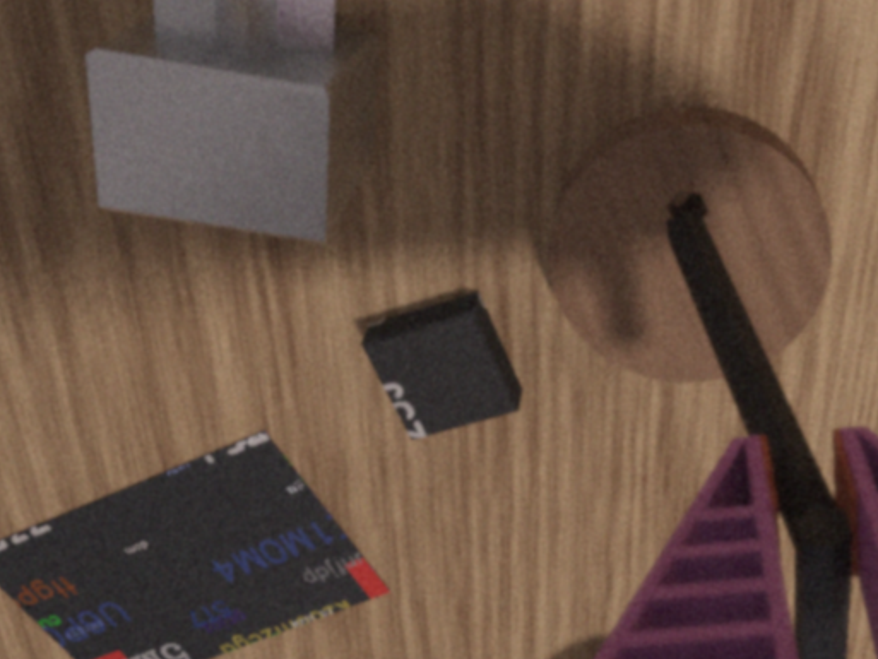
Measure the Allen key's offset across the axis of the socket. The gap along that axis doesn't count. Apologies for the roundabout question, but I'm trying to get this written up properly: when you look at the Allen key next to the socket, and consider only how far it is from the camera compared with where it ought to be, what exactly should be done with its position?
Move it farther from the camera

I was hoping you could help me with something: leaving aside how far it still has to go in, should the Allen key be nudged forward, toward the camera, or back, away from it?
back

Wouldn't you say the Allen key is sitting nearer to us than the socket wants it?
Yes

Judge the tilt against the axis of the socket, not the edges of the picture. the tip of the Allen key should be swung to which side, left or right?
right

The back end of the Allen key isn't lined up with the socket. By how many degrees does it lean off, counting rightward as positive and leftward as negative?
+11°

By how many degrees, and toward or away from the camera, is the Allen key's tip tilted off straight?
10 degrees, toward the camera.

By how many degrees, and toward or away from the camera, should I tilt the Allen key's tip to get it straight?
10 degrees, away from the camera.

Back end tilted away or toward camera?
away

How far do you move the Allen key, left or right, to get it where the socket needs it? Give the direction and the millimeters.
0.9 mm right

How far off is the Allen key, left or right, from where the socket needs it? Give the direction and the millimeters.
0.9 mm left

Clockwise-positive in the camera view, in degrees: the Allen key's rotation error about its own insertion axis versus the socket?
16°

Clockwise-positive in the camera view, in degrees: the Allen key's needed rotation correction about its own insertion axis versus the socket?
-16°
